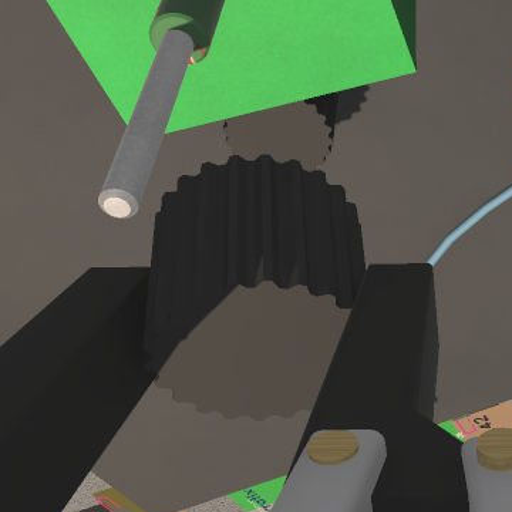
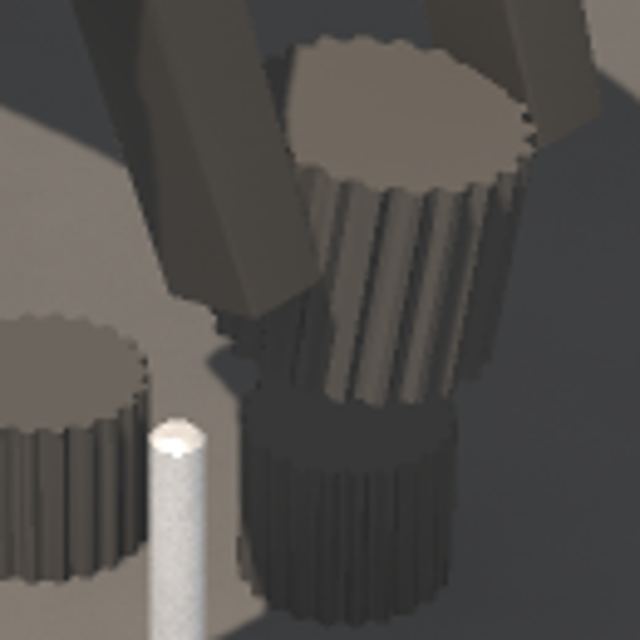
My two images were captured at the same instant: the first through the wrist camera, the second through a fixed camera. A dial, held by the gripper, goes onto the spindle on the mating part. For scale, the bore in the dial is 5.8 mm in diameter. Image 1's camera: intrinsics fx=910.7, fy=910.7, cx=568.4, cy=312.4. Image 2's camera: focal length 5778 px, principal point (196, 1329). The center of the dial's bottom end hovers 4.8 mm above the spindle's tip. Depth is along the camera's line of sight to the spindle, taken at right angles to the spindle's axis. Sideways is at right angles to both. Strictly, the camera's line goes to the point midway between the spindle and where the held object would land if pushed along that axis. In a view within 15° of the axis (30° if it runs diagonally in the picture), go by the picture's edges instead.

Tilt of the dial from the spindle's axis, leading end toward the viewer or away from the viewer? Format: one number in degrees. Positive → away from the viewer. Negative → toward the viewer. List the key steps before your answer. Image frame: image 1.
If it were straight, the dial would be seen about 40° from end-on
It's seen about 43° from end-on
Its tail end leans 43 - 40 = 3° away from the viewer, so its leading end points toward the viewer
=> -3
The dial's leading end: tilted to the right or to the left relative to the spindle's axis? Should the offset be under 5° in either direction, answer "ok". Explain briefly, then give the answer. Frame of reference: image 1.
Leading end at (261, 230)
20 mm back along its center line: (262, 334)
If it were straight, that would be at (243, 327)
The difference has a component of 20.8 px to the right
At about 7.95 px/mm, that's 20.8 / 7.95 = 2.6 mm
Its tail end leans asin(2.6 / 20) = 7° that way, so its leading end points to the left
=> Left
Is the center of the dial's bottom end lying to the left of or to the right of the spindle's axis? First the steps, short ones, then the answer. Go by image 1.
Leading end at (261, 230), spindle at (117, 207)
Gap along the axis ≈ 4.8 mm
Pushed straight on, it lands at (265, 210)
Its miss has a component of 143.6 px to the right
Scale that way ≈ 7.33 px/mm
Offset = 143.6 / 7.33 = 19.6 mm
=> Right
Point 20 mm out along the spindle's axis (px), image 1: (82, 301)
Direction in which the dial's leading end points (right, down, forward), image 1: [-0.22, -0.74, 0.63]
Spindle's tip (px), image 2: (177, 430)
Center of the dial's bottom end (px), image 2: (351, 324)
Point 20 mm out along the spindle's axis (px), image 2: (177, 254)
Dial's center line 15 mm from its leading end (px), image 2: (375, 193)
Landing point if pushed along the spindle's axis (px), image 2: (350, 365)
